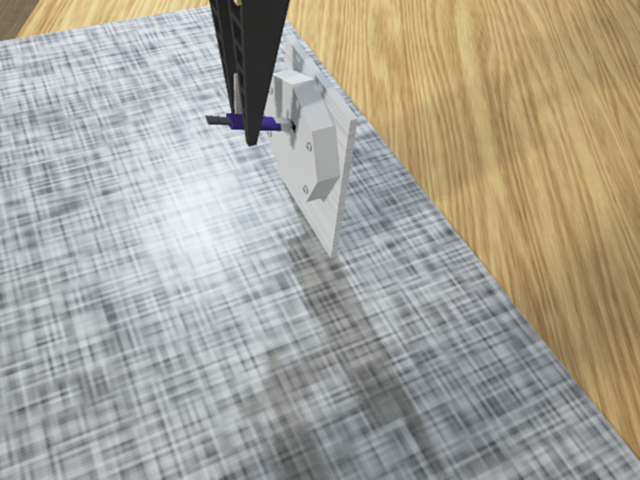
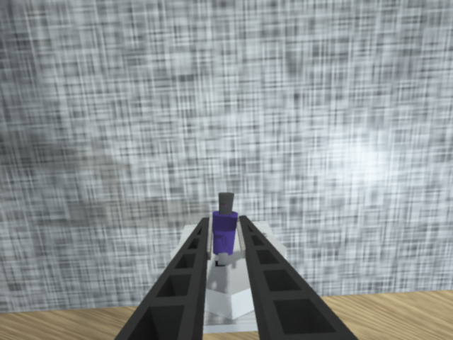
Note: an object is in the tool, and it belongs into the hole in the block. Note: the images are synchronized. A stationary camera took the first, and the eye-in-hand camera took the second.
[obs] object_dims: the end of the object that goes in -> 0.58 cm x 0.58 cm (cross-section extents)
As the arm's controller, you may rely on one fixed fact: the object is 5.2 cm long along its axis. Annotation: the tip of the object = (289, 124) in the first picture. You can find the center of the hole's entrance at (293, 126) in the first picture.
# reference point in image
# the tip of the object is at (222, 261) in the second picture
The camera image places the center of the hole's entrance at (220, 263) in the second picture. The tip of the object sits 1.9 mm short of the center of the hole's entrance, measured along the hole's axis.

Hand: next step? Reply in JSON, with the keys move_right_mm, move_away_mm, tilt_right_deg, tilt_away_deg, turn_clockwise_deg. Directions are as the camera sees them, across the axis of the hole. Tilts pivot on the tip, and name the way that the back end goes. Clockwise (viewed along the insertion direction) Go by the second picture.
{"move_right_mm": -1.5, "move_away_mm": 0.9, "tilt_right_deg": -5, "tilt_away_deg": 16, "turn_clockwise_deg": 0}
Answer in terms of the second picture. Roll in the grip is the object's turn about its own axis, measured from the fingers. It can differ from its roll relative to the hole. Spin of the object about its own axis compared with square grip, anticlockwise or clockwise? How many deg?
Can't tell exactly from this view: probably between 6.0° clockwise and 26.0° anticlockwise. I'd look again from closer, or from another side.
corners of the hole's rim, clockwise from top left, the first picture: (291, 119), (295, 125), (295, 133), (291, 127)
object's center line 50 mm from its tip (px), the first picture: (211, 120)
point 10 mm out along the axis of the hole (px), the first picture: (278, 130)
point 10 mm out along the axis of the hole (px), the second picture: (219, 249)
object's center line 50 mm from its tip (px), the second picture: (226, 197)
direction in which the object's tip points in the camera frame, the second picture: [-0.04, 0.89, 0.45]
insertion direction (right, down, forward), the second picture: [0.06, 0.98, 0.19]
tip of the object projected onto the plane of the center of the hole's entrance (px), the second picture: (222, 264)
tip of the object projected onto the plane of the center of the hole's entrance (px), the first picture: (292, 124)
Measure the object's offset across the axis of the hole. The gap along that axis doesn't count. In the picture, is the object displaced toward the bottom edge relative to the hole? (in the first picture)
No
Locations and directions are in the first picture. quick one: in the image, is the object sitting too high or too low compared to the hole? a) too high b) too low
a
